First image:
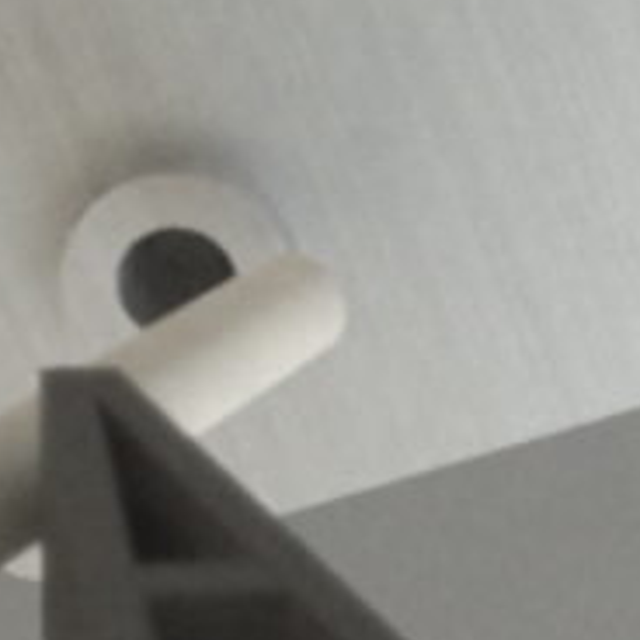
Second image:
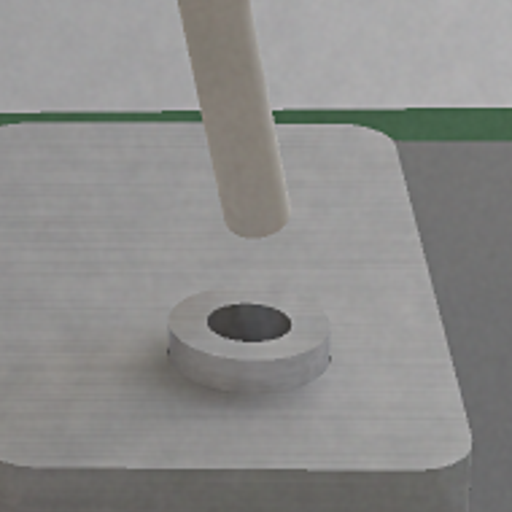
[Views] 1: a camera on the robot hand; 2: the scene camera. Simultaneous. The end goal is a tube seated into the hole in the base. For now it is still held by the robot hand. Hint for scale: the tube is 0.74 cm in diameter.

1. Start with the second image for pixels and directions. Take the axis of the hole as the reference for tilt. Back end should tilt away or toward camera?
away

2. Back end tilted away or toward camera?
toward

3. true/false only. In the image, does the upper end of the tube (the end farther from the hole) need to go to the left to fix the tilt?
false

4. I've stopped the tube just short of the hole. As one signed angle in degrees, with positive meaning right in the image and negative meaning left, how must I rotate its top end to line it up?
9°

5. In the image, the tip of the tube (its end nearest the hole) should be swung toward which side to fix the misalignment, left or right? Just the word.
left

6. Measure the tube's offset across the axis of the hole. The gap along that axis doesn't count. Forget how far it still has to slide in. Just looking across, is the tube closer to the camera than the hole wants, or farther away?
farther away

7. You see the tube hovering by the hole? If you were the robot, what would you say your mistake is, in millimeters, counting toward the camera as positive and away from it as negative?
-9.6 mm
